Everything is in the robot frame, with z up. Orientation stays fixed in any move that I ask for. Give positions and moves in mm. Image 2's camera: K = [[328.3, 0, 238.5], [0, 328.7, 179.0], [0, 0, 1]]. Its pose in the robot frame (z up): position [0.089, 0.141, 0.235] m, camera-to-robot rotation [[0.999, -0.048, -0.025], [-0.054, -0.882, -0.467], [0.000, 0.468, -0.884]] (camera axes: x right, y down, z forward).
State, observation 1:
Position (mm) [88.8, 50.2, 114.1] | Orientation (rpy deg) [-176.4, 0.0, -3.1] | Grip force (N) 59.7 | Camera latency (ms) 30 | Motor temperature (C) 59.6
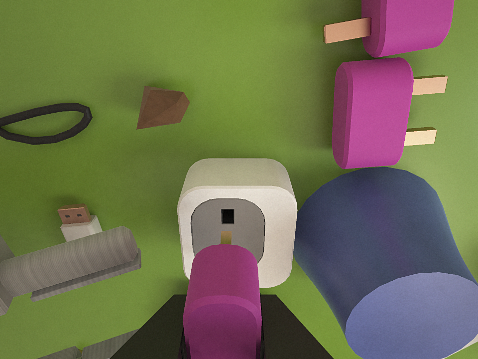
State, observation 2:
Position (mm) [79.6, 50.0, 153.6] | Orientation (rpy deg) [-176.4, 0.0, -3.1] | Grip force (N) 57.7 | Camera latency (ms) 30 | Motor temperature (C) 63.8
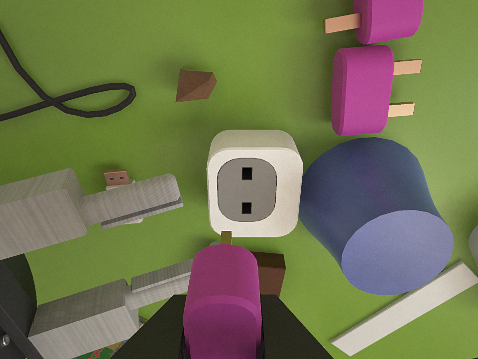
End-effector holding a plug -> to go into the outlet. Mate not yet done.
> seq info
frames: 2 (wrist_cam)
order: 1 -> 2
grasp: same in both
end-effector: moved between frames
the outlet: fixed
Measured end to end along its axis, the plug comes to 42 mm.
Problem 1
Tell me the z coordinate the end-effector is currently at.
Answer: 153.6 mm

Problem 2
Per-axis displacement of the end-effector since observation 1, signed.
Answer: [-9.2, -0.2, 39.5]

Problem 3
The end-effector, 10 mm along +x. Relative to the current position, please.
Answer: [10.0, 0.0, 0.0]
